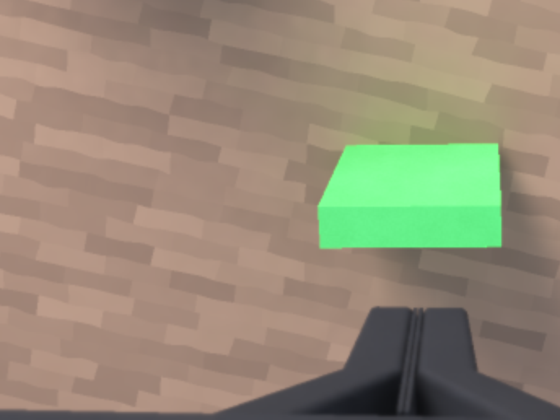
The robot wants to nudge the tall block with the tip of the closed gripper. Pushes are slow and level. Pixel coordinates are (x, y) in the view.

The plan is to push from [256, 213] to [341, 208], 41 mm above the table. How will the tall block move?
It slides along with almost no turn.
